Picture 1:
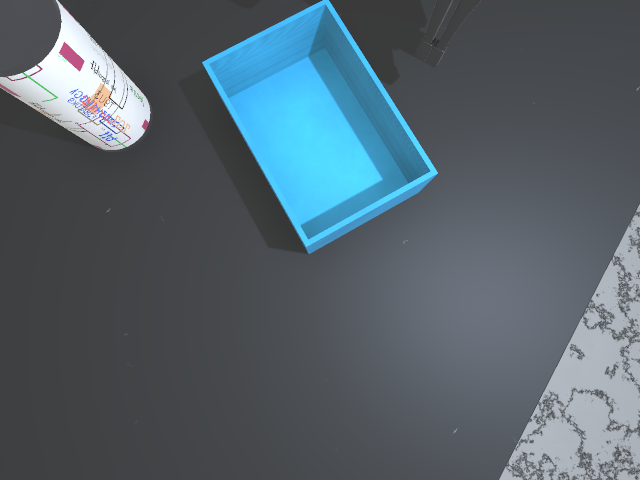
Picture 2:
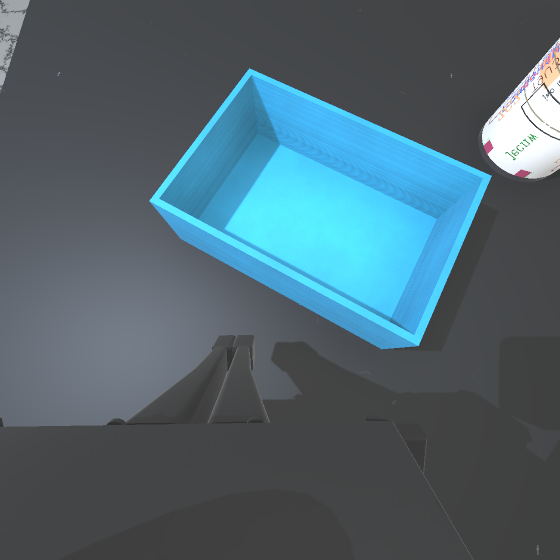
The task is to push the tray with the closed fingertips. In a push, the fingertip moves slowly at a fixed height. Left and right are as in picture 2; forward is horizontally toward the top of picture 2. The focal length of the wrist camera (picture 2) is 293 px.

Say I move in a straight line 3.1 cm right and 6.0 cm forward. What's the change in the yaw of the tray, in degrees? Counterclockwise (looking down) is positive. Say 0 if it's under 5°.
0
